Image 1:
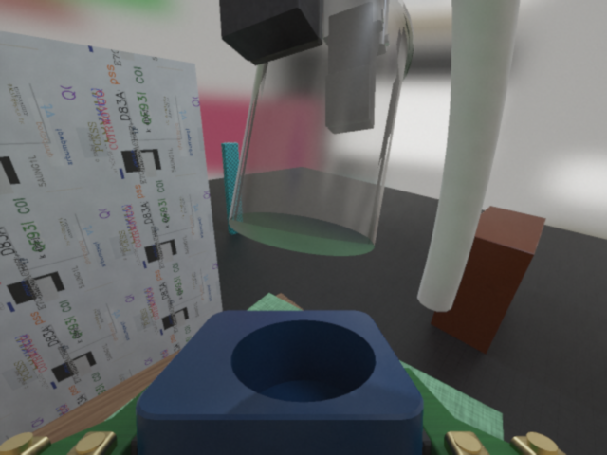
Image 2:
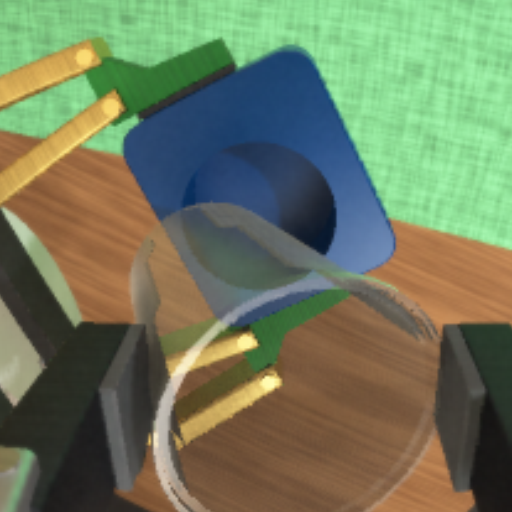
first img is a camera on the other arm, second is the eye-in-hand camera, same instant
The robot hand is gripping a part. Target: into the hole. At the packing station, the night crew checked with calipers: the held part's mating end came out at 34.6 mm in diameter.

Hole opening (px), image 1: (303, 349)
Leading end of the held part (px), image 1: (300, 238)
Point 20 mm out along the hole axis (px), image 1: (303, 280)
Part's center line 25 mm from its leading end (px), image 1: (316, 150)
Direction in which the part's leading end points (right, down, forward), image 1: [-0.17, 0.95, -0.28]
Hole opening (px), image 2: (258, 218)
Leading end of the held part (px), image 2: (209, 280)
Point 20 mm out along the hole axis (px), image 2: (252, 245)
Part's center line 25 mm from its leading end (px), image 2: (244, 330)
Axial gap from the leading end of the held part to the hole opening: 32.8 mm
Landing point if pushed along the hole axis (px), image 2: (226, 231)
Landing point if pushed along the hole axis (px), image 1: (300, 369)

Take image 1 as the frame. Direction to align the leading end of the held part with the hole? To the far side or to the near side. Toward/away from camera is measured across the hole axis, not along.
Far side

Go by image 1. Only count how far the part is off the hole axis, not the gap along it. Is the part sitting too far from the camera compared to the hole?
No

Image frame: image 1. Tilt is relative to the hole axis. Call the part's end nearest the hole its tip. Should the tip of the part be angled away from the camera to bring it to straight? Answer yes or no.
yes

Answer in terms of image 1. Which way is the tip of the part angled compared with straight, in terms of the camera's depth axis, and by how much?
Toward the camera, 20°

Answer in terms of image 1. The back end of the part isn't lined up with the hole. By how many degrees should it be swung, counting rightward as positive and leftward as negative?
-10°

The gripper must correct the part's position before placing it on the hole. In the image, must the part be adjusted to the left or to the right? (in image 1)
To the right
